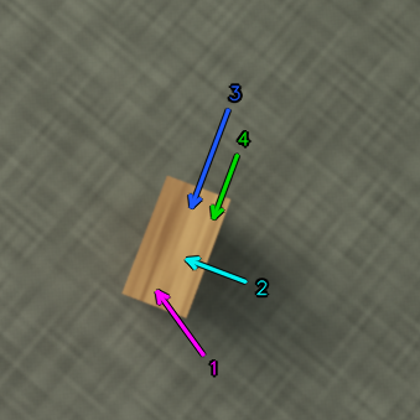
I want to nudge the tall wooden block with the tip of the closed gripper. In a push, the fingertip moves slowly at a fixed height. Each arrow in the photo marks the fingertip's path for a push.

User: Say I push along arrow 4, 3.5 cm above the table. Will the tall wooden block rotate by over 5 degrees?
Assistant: Yes.
